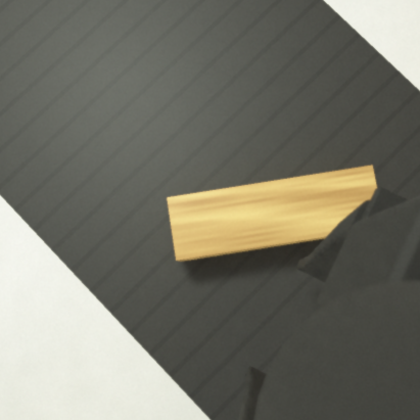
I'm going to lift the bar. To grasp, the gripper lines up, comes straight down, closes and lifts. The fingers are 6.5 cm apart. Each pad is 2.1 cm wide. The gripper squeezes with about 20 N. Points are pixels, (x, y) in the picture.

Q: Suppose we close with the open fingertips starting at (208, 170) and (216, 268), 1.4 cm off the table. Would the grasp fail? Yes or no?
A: No
